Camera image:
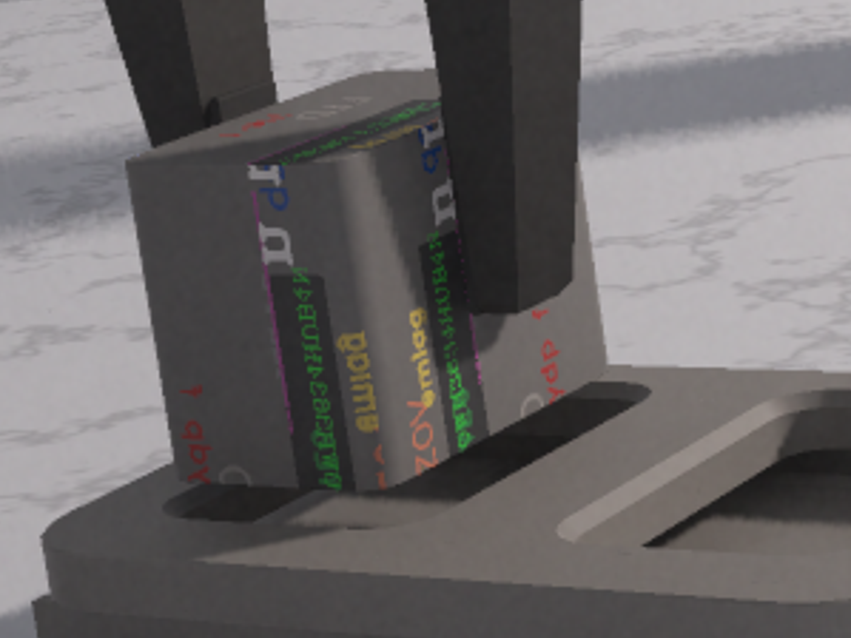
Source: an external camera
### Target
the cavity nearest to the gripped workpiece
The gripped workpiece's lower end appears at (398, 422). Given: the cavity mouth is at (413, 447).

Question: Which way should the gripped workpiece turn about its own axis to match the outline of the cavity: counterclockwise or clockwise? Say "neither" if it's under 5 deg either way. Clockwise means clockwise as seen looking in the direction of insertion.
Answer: neither
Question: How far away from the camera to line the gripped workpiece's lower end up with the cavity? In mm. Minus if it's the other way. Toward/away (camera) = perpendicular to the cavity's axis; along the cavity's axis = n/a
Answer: 1.1
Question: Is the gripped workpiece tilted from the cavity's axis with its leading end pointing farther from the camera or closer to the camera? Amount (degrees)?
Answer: 0 deg
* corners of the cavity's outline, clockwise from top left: (155, 511), (421, 379), (655, 387), (404, 526)
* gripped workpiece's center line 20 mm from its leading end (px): (377, 282)
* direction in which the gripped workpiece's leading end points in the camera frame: [0.13, 0.97, 0.19]
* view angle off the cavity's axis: 75 deg
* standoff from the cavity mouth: 4.2 mm
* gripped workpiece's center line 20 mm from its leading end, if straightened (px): (377, 282)
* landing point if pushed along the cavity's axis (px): (402, 451)
